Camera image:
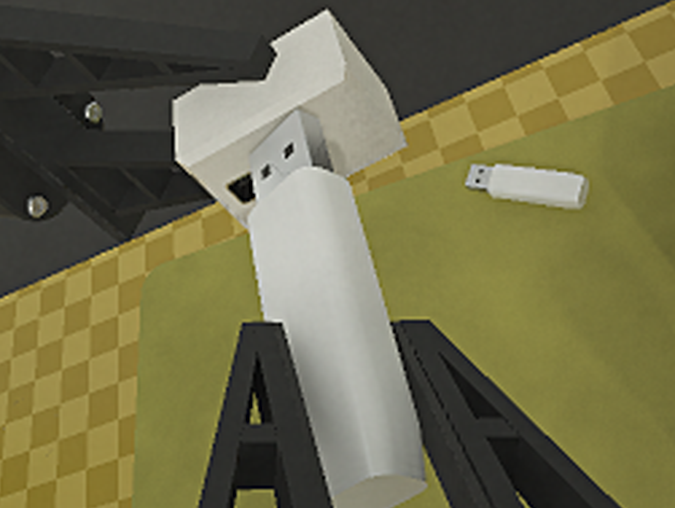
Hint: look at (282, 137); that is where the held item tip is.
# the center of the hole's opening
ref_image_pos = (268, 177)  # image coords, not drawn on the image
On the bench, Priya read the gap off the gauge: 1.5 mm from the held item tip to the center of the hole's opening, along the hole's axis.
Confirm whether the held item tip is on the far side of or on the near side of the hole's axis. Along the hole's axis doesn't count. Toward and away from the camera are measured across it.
near side
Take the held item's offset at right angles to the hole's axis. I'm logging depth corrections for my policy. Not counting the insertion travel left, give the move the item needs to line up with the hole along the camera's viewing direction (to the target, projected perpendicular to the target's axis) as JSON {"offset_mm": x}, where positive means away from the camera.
{"offset_mm": 9.2}
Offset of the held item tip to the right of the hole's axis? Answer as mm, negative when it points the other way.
+3.3
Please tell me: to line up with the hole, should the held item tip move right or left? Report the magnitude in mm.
left, 3.3 mm
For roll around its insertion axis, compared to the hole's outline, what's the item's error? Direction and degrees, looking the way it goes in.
Counterclockwise 20°
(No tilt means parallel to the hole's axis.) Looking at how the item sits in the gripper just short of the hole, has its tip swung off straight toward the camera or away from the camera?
Its tip has swung 6° toward the camera.
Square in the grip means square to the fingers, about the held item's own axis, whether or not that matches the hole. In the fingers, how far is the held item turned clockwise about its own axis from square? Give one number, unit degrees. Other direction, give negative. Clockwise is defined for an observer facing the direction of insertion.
+32
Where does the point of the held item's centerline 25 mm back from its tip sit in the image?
(315, 279)
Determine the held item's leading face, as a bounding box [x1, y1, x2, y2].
[246, 107, 320, 165]
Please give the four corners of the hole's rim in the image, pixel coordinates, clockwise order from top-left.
(226, 186), (293, 149), (310, 168), (243, 203)
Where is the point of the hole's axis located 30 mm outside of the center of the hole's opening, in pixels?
(296, 338)
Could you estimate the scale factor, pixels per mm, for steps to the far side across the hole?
4.5
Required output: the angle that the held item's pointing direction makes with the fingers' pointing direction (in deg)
24°
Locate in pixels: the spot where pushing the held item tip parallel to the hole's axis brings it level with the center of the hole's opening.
(281, 131)
